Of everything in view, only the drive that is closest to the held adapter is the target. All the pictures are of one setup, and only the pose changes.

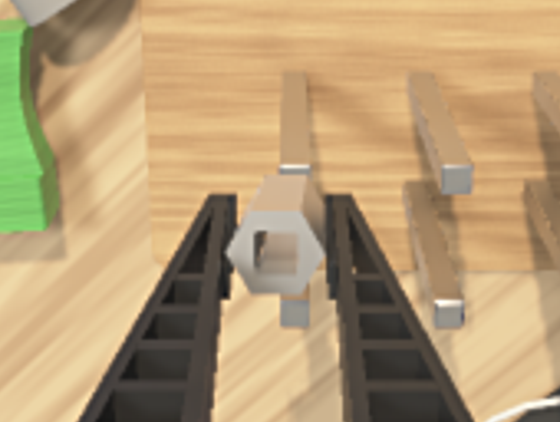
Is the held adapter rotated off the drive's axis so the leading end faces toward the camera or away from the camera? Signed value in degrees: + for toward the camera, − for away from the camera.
-12

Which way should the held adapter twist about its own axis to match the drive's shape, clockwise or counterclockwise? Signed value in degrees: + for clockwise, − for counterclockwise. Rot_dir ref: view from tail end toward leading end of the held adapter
0

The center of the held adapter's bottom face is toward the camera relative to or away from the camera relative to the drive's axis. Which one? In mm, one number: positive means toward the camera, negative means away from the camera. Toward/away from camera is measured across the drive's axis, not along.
1.7
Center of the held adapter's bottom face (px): [286, 209]
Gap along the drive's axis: 18.8 mm

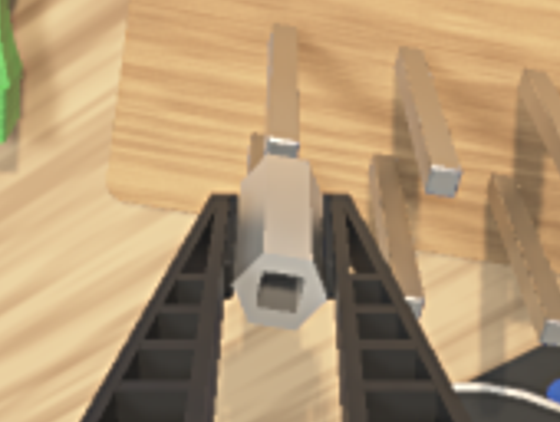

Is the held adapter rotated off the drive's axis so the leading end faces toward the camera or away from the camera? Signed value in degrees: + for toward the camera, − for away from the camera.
0

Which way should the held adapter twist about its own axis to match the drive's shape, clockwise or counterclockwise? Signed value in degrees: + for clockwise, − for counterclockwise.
0

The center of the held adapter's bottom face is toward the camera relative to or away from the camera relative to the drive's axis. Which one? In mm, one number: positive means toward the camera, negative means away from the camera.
0.0
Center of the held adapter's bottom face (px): [281, 188]
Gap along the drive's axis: 13.8 mm

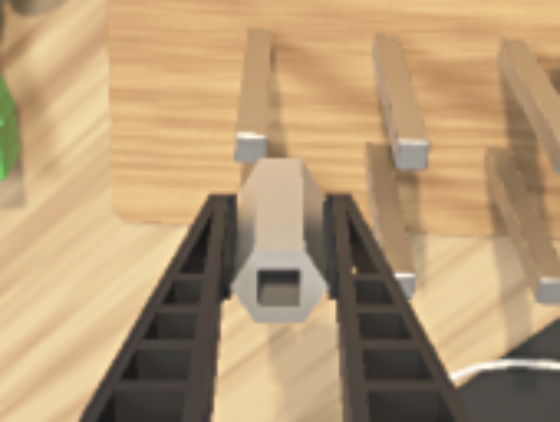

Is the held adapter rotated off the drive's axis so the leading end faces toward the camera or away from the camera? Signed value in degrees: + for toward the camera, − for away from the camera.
-1

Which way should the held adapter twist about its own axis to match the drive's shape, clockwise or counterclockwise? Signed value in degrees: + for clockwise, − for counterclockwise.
2

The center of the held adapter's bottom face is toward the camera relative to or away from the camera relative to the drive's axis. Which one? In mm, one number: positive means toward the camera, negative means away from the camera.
0.6
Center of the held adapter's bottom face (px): [280, 191]
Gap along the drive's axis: 19.1 mm

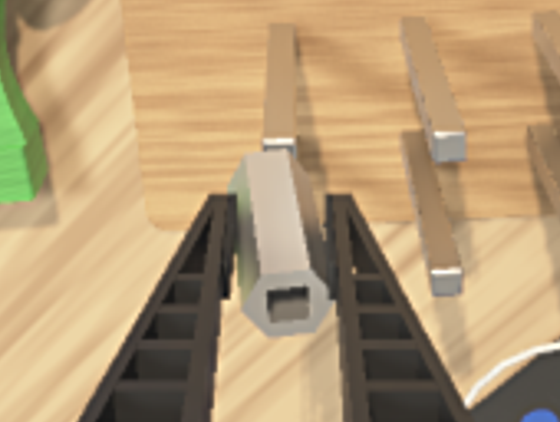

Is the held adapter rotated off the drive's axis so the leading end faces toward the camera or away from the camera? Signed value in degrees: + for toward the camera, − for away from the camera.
7

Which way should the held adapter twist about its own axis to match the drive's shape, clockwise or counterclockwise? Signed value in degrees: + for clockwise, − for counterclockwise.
1

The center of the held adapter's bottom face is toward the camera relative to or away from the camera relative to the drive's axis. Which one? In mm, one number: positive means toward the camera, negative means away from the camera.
-0.2
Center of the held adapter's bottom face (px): [268, 180]
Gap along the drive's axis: 10.1 mm
